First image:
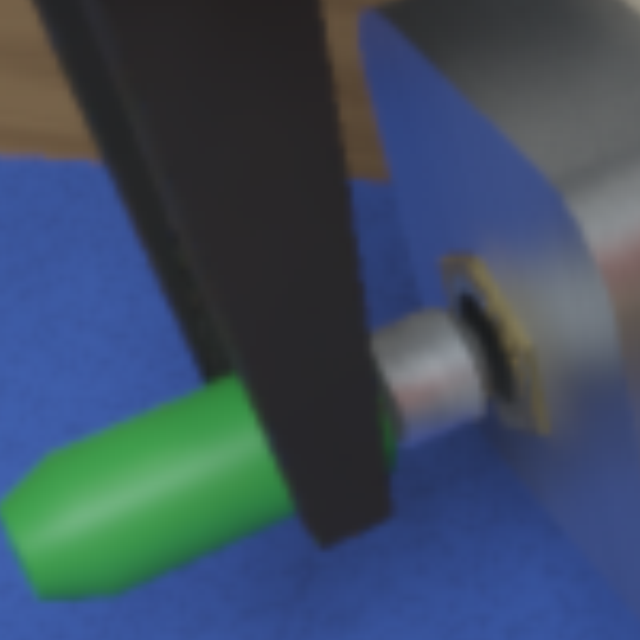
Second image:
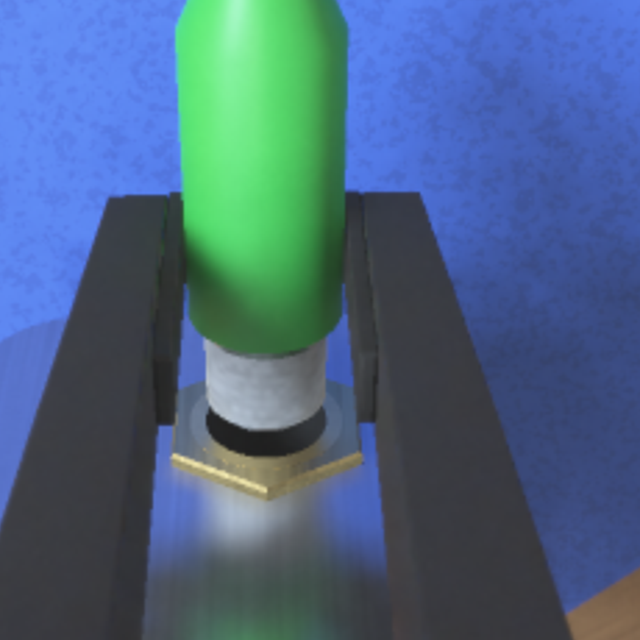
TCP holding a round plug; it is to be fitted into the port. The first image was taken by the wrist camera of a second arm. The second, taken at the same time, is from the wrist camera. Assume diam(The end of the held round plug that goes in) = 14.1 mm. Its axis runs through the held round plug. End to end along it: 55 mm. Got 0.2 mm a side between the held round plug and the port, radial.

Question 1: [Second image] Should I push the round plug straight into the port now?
Yes. It's lined up and straight, so push it straight in.
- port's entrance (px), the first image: (486, 346)
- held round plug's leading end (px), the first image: (471, 354)
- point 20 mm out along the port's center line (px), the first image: (331, 415)
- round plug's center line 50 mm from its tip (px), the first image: (63, 533)
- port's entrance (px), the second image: (266, 419)
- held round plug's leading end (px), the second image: (266, 405)
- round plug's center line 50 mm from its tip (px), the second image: (261, 12)
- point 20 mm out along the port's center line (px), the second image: (264, 279)
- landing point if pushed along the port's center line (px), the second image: (266, 418)
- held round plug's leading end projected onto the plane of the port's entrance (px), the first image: (486, 347)
